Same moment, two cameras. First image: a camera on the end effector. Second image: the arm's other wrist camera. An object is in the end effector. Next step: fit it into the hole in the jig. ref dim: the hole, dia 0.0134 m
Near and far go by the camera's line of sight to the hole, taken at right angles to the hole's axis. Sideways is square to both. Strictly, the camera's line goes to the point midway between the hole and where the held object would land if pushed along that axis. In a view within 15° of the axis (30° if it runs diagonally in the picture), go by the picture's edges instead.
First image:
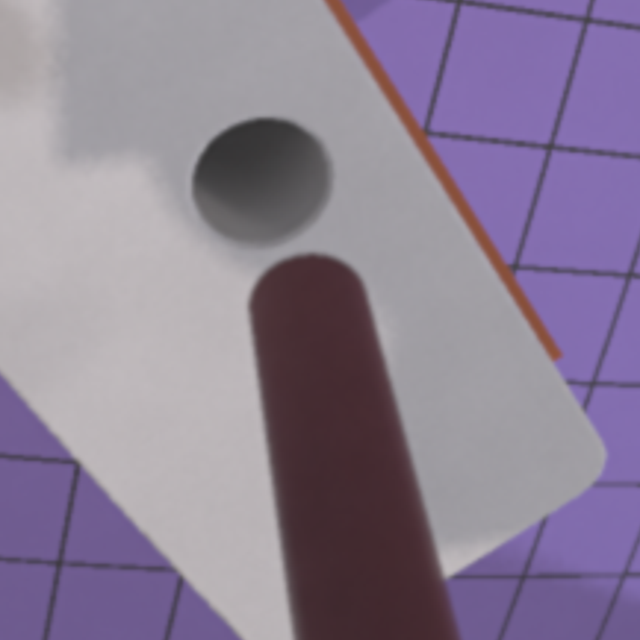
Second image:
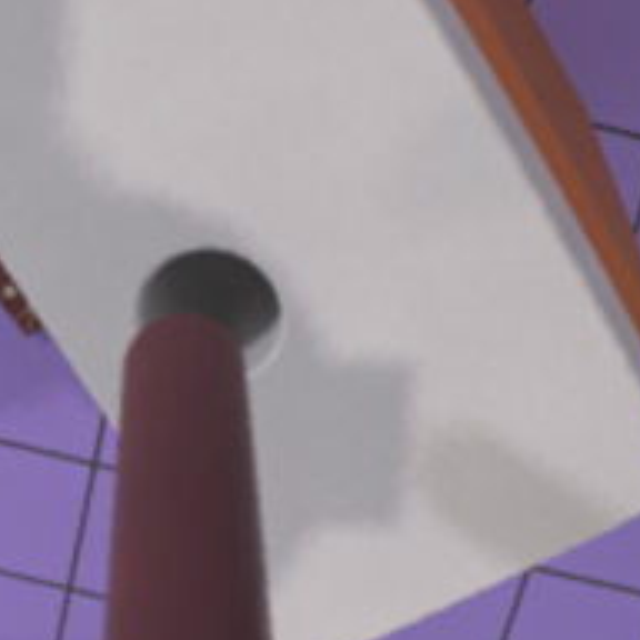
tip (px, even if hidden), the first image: (306, 295)
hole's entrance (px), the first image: (261, 183)
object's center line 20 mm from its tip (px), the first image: (333, 430)
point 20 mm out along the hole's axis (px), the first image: (309, 283)
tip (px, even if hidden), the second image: (184, 364)
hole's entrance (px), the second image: (210, 317)
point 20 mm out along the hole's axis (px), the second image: (185, 406)
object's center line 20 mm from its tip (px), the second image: (185, 465)
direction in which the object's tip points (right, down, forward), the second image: [0.12, -0.38, 0.92]
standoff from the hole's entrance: 17.4 mm
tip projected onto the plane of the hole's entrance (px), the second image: (206, 290)
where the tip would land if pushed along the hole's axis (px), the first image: (264, 208)
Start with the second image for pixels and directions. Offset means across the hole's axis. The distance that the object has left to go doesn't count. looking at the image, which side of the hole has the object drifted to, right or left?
left
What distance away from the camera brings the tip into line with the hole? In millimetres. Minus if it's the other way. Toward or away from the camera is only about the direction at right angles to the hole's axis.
2.5
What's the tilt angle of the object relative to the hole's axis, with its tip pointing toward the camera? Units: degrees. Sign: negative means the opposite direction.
-3
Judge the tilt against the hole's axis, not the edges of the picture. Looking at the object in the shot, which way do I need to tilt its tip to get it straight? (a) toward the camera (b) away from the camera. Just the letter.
a
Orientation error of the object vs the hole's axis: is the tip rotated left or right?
left
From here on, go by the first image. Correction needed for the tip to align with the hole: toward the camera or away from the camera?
toward
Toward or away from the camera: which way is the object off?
Away from the camera
